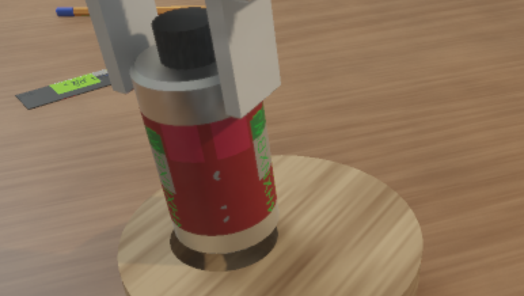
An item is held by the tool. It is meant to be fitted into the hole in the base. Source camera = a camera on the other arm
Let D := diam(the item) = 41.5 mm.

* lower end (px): [227, 223]
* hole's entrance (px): [224, 236]
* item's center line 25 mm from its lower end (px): [216, 170]
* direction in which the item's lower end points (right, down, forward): [0.07, 0.74, 0.67]
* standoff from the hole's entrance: 0.0051 m
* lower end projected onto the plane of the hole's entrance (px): [229, 233]

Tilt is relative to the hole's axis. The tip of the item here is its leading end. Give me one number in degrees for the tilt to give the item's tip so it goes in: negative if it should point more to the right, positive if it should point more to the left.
+4.1°

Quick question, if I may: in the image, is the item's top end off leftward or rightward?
It is off 4.1° leftward.

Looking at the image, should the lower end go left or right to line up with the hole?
left

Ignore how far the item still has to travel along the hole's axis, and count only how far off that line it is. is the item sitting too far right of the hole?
yes
